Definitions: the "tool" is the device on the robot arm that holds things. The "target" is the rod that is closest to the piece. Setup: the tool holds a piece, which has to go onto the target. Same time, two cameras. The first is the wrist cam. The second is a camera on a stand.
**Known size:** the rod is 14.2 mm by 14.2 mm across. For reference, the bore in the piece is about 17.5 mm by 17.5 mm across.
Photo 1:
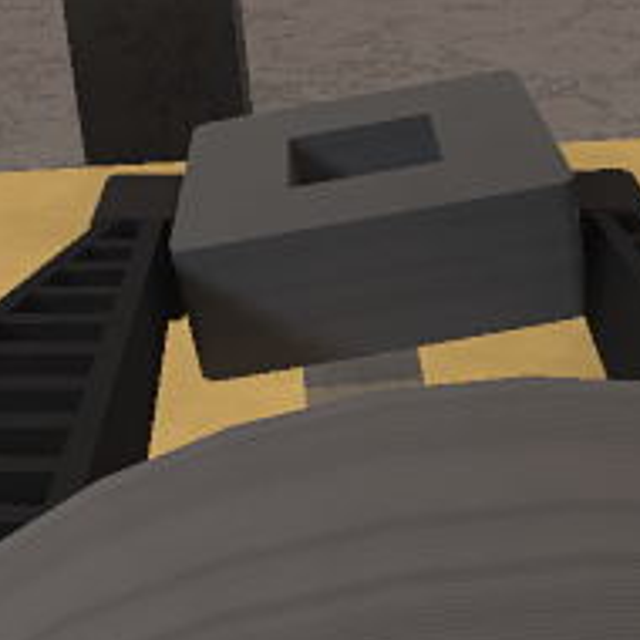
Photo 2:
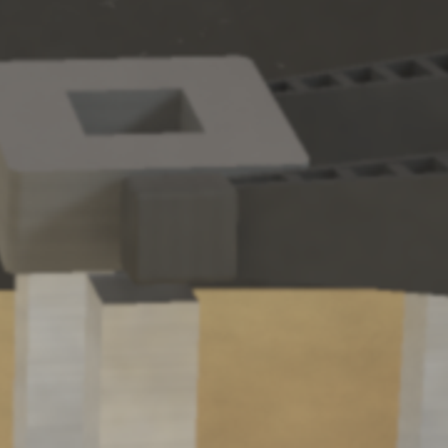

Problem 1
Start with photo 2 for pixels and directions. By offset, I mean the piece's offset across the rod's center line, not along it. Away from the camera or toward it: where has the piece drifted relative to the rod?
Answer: Away from it
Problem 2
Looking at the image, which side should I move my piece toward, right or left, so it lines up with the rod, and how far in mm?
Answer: Right, 2.1 mm
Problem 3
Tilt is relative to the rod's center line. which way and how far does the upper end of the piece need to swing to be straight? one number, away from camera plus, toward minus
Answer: +5.4°
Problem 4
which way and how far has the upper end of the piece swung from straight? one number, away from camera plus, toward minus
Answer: -5.4°
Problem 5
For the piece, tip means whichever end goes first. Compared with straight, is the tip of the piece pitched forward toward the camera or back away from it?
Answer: The tip is pitched back away from the camera.
